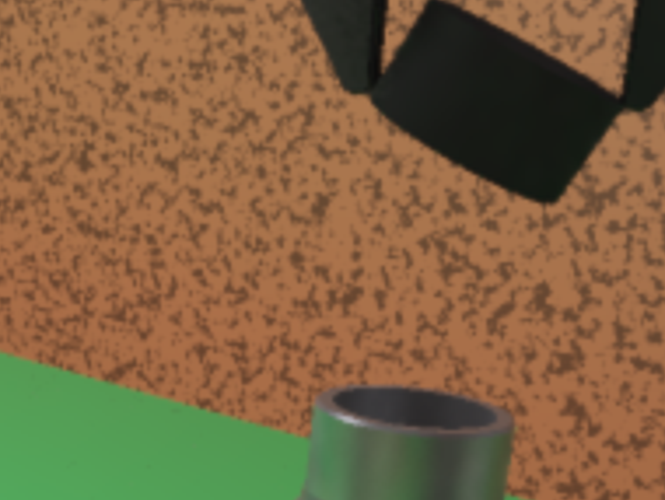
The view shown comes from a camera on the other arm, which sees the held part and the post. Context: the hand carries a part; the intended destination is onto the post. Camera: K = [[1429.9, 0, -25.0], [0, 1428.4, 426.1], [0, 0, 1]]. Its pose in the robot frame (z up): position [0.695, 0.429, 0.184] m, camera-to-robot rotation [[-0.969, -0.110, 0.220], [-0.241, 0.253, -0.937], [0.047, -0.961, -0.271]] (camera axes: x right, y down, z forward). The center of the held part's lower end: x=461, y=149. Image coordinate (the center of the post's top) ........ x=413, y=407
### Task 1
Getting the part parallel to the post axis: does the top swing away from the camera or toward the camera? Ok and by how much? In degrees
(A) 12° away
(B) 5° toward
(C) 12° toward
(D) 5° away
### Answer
D
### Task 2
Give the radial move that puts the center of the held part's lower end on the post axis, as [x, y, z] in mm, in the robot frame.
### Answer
[3.6, 17.9, 0.0]
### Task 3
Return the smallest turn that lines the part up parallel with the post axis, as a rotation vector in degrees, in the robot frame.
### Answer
[7, 25, 0]
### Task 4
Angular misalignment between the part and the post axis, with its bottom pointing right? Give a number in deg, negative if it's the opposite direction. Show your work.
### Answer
Bottom at x=461, y=149
20 mm back along its center line: x=523, y=55
If it were straight, that would be at x=476, y=41
The difference has a component of 48.8 px right
At about 5.68 px/mm, that's 48.8 / 5.68 = 8.6 mm
Its top leans asin(8.6 / 20) = 25° that way, so its bottom points left
=> -25
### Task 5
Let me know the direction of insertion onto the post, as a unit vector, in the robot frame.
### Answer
[0.00, 0.00, -1.00]
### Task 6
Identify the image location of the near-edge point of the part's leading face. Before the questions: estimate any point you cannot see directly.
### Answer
x=455, y=164
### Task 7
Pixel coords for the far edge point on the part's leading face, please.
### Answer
x=466, y=136
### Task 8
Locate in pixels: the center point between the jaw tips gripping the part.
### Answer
x=493, y=100
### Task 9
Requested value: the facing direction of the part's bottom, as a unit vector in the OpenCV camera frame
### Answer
[-0.42, 0.79, 0.44]
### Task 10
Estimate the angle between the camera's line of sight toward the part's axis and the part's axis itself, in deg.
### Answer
82
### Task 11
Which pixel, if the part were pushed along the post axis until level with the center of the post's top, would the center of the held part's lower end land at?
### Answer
x=428, y=387
